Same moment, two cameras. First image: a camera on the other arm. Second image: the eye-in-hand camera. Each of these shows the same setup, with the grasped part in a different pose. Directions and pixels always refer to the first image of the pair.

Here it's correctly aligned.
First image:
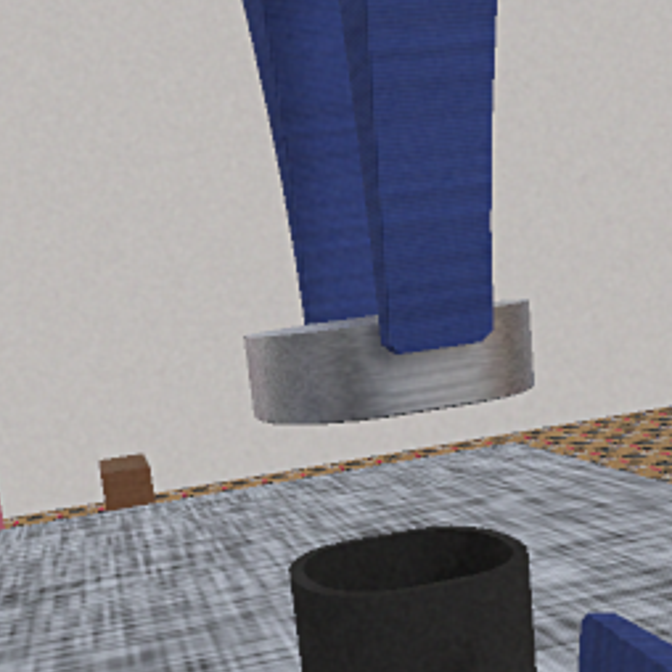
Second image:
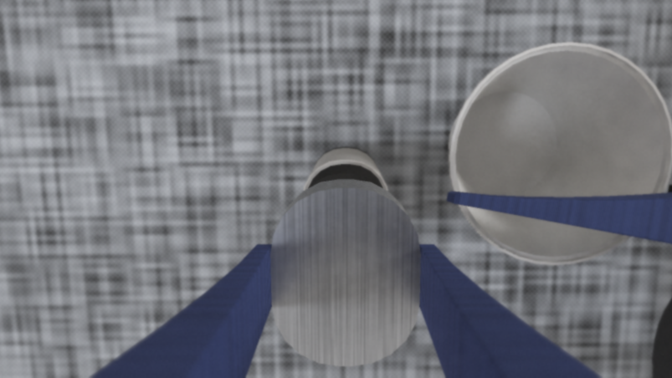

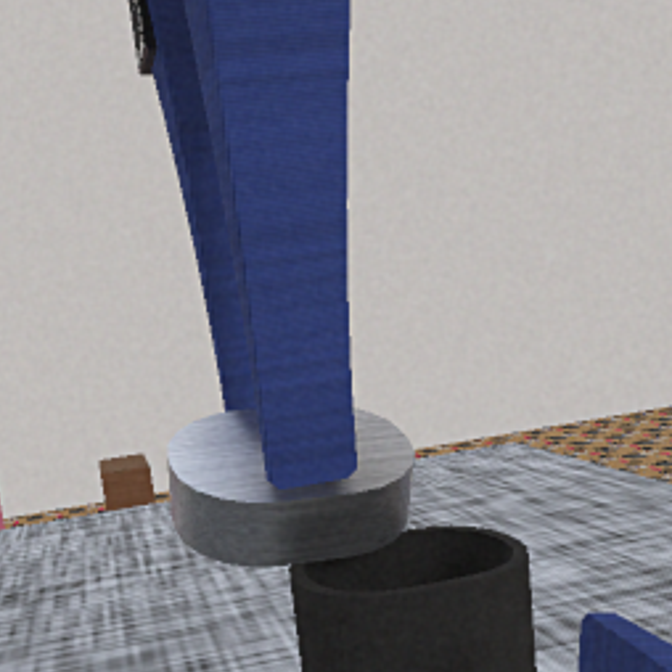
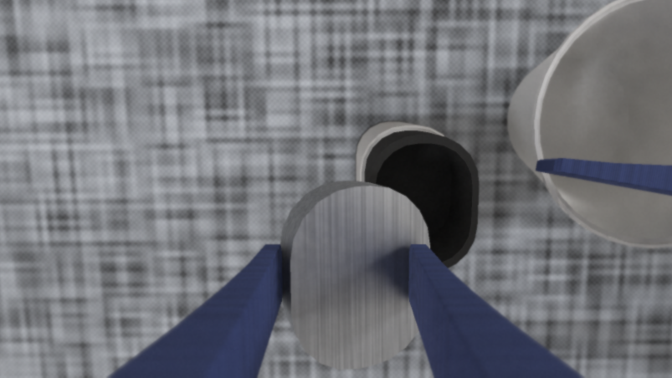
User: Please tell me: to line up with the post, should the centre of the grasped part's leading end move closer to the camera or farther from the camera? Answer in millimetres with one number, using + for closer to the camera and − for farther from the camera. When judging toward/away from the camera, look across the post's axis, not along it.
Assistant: 15.6
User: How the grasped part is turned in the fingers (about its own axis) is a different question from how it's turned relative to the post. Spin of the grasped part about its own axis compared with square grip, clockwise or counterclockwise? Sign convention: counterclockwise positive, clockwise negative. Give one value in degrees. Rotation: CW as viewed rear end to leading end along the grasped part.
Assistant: 1
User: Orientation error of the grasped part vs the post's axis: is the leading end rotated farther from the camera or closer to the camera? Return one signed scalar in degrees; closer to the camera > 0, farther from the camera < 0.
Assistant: -18
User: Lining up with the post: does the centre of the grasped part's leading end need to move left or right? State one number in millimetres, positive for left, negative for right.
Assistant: -18.2
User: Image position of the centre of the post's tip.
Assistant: (405, 557)
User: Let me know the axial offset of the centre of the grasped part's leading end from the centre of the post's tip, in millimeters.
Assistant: 5.8

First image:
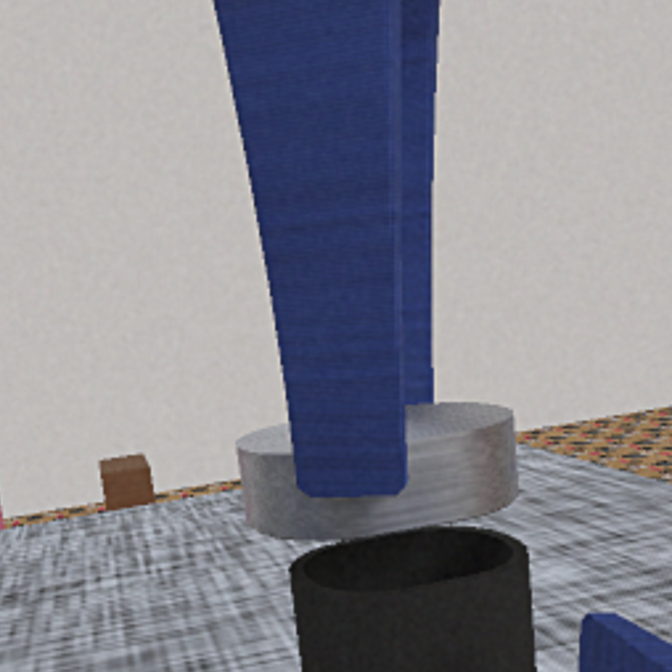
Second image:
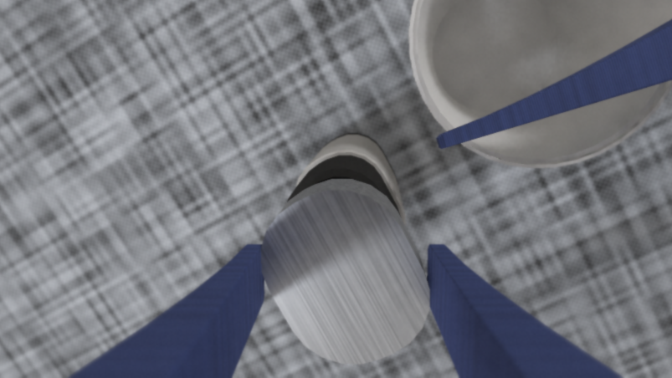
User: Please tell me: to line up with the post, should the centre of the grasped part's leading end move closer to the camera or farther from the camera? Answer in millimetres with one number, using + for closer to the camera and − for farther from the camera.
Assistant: -0.9
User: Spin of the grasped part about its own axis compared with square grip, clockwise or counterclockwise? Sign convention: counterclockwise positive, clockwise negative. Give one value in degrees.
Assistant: 28
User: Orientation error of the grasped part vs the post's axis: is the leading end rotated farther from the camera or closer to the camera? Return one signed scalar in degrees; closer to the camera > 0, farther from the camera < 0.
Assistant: 0
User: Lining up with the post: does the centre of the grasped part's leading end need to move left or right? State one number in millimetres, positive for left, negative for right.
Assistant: -3.2
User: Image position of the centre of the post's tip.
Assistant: (405, 557)
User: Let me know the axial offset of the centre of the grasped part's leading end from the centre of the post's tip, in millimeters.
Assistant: 9.3

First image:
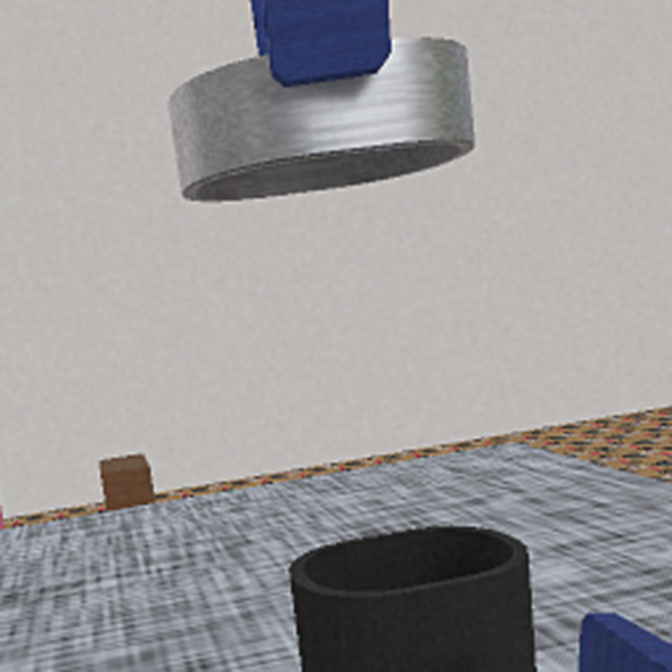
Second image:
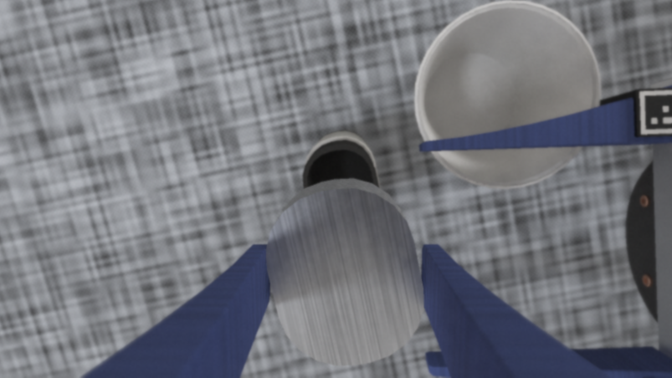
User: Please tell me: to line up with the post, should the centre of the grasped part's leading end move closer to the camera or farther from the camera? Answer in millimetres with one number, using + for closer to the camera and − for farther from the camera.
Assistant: -2.0
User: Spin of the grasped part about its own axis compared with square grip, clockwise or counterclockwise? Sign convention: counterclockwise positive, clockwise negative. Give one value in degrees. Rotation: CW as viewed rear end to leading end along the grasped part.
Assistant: 12
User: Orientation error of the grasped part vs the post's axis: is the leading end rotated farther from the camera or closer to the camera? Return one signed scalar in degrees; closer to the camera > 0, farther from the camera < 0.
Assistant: 0
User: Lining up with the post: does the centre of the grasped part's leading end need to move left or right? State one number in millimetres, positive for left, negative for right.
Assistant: -6.0
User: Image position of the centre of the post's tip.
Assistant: (405, 557)
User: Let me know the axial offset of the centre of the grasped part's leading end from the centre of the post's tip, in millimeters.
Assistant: 58.3

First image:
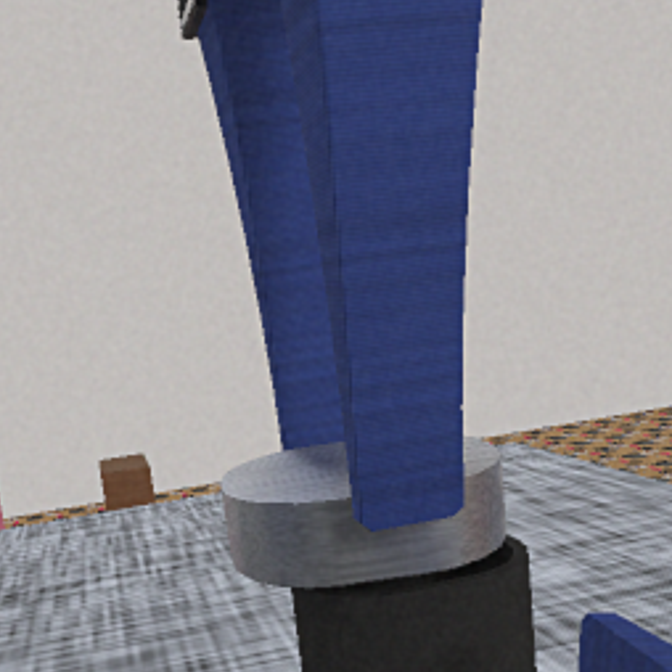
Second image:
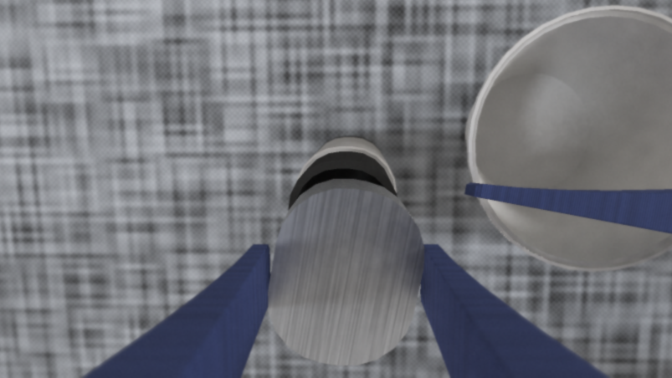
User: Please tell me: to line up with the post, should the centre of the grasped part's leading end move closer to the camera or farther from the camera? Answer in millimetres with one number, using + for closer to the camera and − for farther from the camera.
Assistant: -2.5
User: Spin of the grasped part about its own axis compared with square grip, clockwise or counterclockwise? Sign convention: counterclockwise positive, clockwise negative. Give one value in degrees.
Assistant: -10
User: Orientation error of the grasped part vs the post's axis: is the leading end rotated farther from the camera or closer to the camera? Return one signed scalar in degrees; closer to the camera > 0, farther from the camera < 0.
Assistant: -3
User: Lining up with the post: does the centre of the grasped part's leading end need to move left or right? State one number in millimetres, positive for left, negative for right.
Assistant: -6.0
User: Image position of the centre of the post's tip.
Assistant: (405, 557)
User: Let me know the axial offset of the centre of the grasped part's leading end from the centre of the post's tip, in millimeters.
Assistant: 4.1

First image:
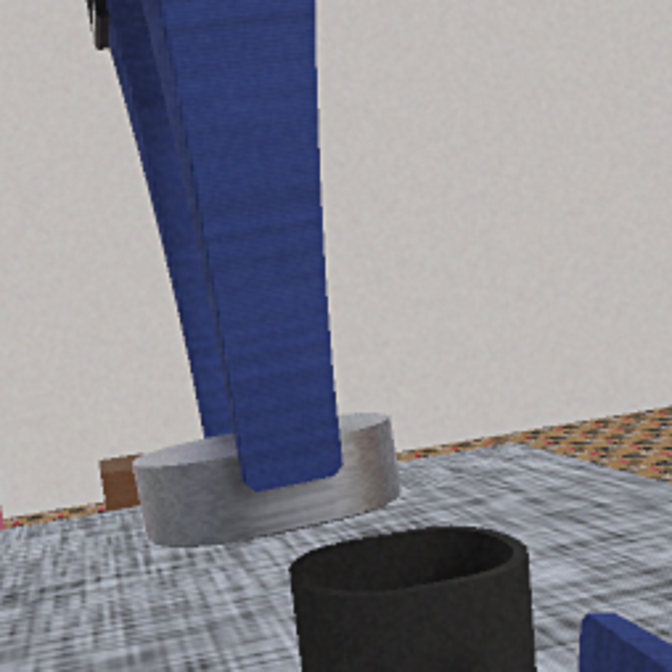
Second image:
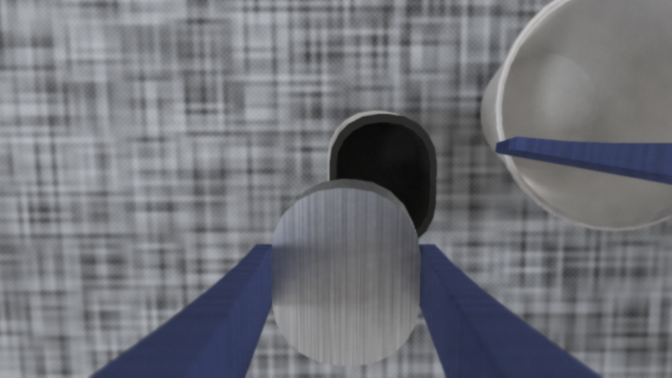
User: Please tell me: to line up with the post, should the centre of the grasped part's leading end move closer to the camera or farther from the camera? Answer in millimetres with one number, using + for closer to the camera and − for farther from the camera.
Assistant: 4.2
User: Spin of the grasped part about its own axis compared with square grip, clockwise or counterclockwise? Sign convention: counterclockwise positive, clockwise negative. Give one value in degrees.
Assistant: 0
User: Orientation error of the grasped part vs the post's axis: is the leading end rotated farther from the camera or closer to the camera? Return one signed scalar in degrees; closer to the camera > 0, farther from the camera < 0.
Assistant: 3
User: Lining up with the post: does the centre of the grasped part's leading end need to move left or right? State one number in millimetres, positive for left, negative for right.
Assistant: -20.1
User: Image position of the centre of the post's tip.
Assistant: (405, 557)
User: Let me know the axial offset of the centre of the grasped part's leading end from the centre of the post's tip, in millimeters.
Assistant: 8.6
